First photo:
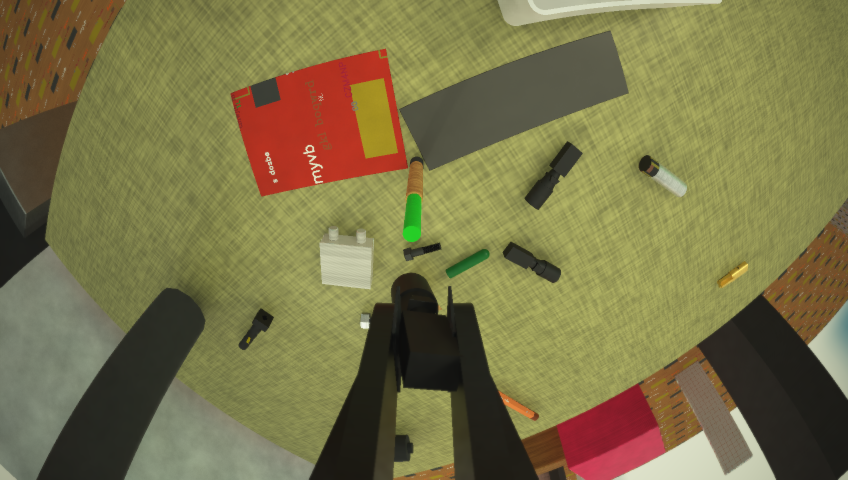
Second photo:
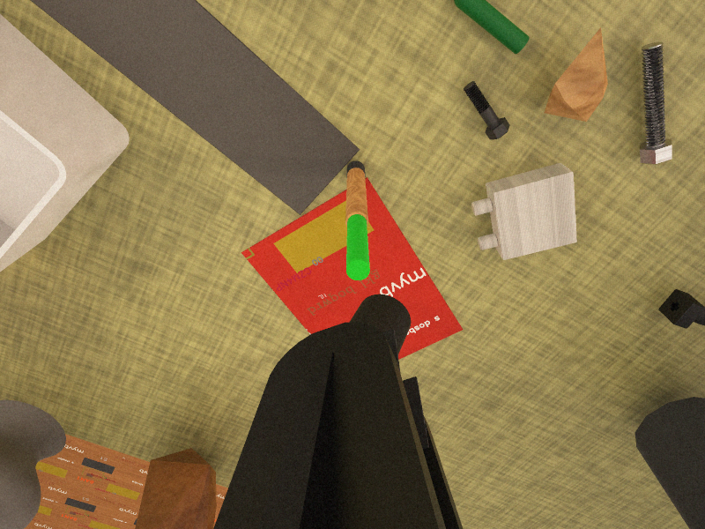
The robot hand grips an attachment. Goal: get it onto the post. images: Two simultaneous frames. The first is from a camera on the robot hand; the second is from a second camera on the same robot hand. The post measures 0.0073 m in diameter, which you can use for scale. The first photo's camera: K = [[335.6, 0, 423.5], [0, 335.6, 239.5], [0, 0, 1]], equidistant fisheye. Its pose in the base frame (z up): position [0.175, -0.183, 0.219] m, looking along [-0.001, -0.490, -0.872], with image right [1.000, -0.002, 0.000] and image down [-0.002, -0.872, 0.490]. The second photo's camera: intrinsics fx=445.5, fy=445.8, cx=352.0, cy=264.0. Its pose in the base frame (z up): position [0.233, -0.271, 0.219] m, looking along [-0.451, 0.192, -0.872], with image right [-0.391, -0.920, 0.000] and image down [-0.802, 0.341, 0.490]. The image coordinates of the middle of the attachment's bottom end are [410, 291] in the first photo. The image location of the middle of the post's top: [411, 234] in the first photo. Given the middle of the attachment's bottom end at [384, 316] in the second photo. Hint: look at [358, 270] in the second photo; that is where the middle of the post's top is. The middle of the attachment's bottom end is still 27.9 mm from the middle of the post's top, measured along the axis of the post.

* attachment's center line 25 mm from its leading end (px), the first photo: [419, 320]
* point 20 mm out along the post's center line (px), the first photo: [409, 261]
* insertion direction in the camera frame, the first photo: [0.00, -0.49, 0.87]
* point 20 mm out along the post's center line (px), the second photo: [358, 308]
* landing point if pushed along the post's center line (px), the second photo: [378, 261]
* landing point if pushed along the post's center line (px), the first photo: [412, 249]
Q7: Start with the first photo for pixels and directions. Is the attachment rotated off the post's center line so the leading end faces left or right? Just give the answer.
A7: left
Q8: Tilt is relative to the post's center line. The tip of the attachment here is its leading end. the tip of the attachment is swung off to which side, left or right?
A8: left
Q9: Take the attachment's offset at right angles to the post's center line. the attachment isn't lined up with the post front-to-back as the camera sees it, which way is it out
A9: back, away from the camera
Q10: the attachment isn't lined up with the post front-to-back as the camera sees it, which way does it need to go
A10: forward, toward the camera
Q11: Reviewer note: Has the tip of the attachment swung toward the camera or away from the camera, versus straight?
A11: The tip has swung 20° away from the camera.
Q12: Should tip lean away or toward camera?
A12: toward
